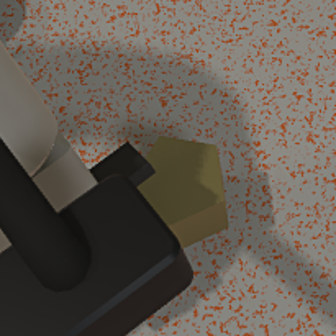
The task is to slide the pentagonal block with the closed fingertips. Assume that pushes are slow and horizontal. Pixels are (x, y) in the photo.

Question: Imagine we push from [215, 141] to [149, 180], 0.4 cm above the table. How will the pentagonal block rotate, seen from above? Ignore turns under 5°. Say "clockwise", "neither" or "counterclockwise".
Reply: counterclockwise
